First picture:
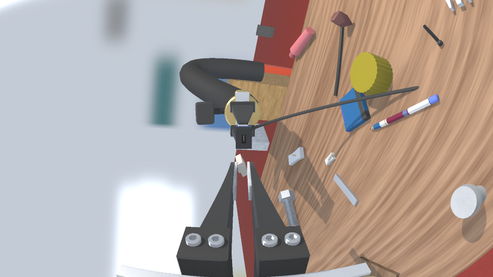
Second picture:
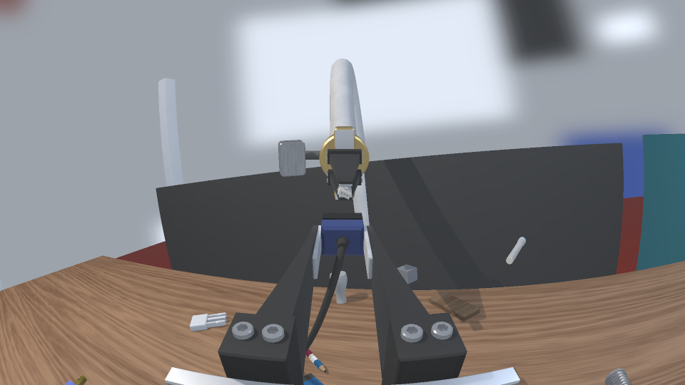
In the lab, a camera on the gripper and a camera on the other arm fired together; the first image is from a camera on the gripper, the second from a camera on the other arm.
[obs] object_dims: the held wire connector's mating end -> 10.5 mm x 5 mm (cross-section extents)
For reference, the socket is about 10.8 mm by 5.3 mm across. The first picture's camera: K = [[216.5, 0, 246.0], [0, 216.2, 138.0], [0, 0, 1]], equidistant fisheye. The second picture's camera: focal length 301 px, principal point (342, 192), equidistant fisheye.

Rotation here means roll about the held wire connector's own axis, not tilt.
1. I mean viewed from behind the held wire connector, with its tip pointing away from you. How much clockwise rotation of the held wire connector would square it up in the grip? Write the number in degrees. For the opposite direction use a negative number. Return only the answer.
26

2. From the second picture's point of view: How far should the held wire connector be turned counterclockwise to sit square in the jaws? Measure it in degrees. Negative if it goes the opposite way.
26
